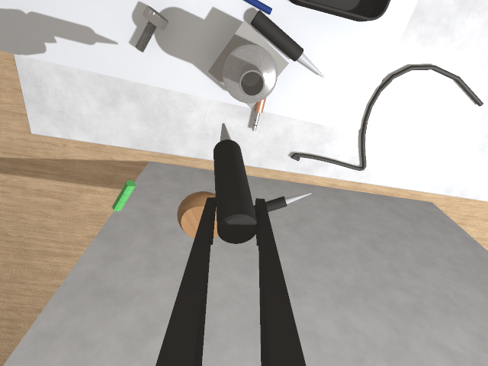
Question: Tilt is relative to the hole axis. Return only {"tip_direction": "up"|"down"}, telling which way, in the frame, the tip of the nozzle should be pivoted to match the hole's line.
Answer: {"tip_direction": "down"}
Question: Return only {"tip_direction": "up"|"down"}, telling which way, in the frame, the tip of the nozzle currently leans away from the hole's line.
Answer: {"tip_direction": "up"}
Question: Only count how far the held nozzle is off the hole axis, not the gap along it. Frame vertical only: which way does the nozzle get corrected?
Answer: Toward the top
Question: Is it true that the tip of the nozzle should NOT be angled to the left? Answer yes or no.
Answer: yes
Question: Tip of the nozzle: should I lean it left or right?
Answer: Right.
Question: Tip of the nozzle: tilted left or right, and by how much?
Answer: Left by 6°
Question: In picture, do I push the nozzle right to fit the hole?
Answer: Yes
